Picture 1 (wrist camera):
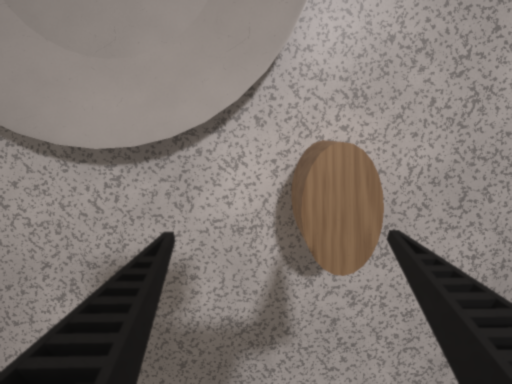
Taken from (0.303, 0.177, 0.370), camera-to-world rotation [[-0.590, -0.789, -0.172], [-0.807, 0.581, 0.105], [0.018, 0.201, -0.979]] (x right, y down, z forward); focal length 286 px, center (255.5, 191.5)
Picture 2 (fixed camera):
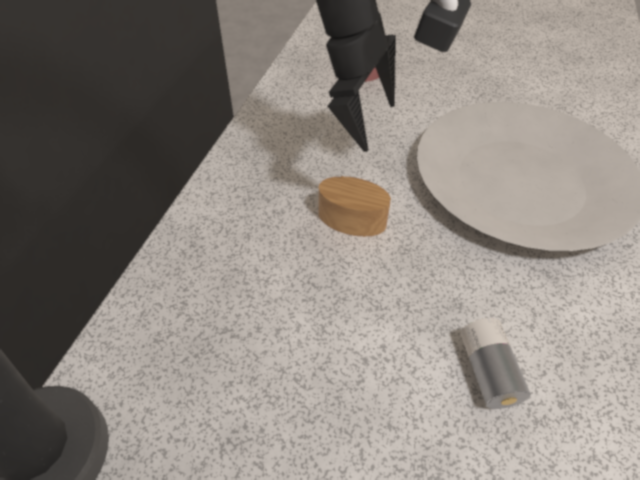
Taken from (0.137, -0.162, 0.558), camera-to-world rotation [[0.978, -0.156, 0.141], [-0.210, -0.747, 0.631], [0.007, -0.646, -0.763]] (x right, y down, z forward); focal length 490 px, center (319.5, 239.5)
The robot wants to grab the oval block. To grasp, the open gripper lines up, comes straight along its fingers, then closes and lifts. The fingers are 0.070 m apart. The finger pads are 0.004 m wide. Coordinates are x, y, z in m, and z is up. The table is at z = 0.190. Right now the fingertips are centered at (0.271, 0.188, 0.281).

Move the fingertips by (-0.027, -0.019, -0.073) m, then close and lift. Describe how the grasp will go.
It's held firmly, and lifts cleanly.

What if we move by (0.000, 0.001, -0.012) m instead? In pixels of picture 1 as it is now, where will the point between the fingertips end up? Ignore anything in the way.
(276, 226)

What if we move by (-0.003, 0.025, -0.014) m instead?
(230, 263)

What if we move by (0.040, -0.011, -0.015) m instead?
(236, 116)

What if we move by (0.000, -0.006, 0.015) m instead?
(305, 242)

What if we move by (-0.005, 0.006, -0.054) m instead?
(267, 213)

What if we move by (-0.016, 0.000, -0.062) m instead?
(286, 218)

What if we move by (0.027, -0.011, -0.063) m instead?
(257, 142)

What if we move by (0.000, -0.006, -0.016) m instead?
(290, 211)
